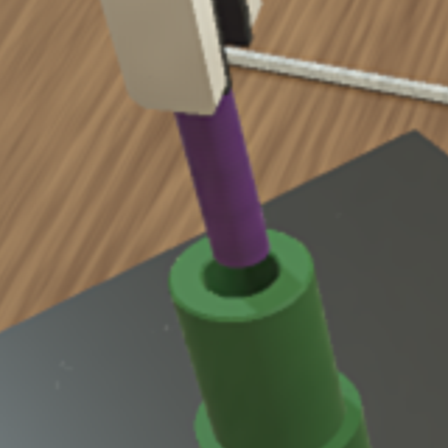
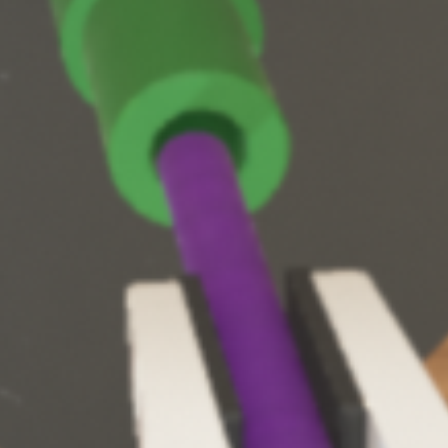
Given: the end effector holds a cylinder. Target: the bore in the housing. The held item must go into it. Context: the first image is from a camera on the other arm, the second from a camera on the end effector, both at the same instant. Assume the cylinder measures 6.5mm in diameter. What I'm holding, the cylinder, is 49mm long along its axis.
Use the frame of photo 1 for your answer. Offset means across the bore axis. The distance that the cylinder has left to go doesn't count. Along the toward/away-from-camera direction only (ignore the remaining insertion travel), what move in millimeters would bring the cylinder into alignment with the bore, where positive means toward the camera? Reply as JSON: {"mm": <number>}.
{"mm": 0.7}

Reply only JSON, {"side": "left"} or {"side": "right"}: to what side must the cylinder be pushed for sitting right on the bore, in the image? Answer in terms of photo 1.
{"side": "left"}

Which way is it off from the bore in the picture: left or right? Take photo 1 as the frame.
Right
